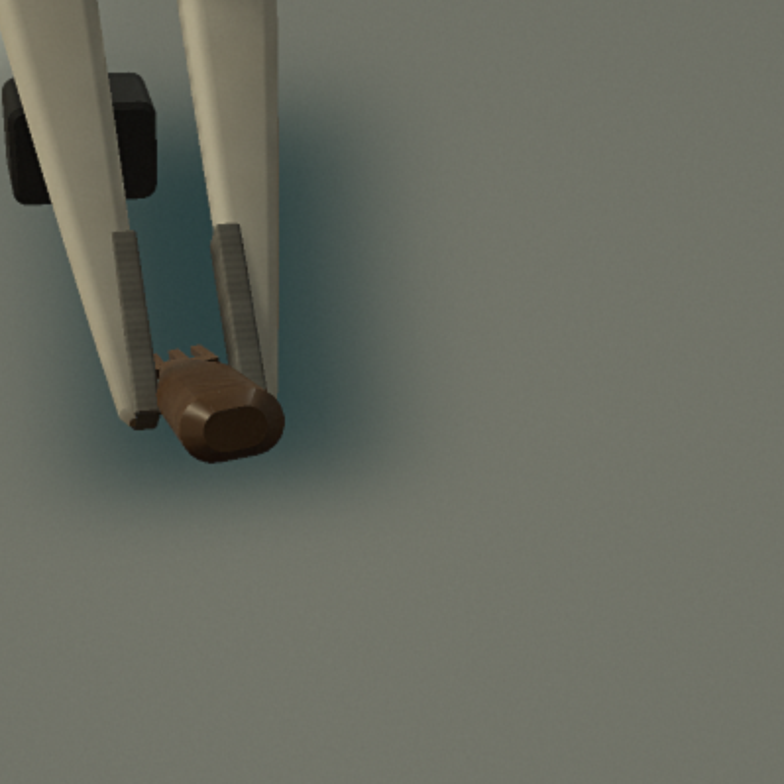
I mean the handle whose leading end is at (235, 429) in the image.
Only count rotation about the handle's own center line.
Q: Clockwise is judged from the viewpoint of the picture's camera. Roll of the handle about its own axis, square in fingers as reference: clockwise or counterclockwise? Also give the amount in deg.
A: Counterclockwise, 6°
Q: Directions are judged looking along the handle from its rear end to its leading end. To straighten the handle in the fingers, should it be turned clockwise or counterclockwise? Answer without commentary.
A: Counterclockwise
